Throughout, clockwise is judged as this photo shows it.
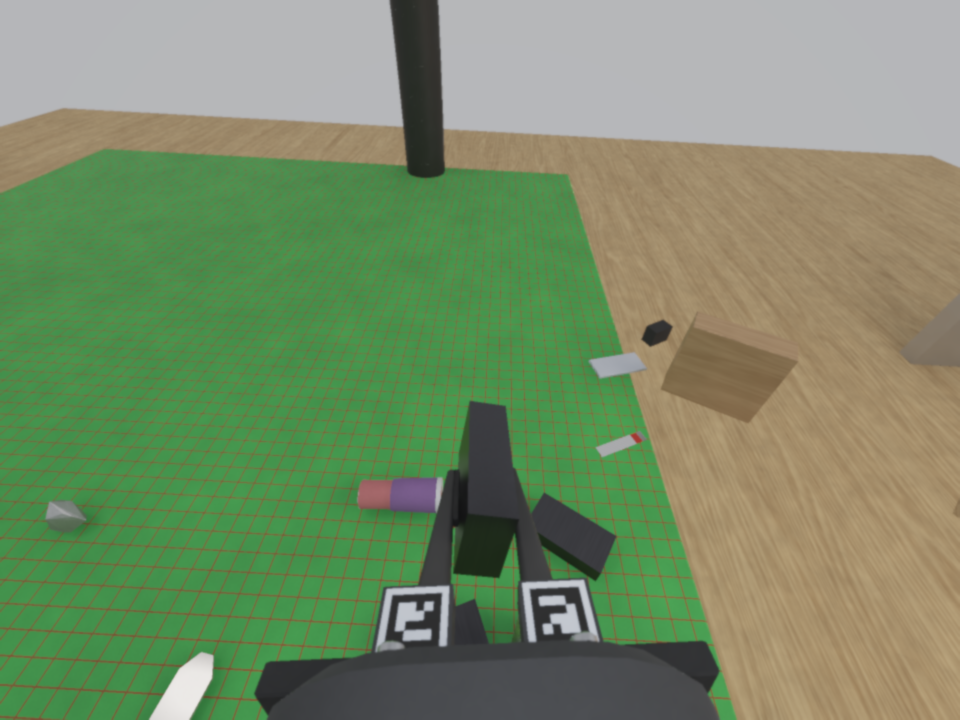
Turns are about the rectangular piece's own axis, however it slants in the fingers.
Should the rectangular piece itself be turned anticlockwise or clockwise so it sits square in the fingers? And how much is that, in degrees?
anticlockwise, 12°
